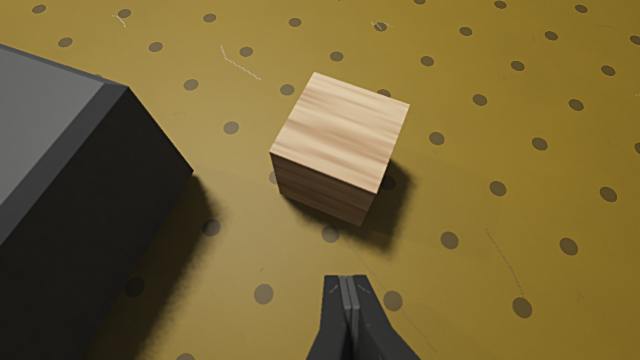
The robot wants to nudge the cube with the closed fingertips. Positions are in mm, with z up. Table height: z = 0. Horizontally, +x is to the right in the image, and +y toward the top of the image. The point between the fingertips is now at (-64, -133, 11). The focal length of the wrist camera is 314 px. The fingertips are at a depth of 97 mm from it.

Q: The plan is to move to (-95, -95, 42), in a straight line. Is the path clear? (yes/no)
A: yes
